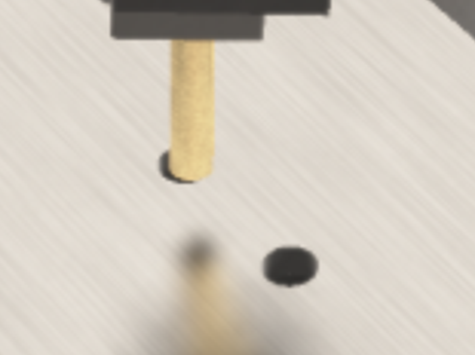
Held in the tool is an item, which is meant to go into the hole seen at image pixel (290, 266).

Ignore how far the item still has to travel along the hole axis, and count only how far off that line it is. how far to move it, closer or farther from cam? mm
closer, 8.5 mm
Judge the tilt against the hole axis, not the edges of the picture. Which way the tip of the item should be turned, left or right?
It should be turned to the right.
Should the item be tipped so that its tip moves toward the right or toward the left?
Its tip should move toward the right.
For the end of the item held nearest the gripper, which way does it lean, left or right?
right
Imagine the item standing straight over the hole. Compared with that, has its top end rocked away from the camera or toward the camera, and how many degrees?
Away from the camera, 9 degrees.
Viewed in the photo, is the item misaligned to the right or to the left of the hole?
Left
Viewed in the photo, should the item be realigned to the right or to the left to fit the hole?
Right
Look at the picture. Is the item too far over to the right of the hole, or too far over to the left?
left
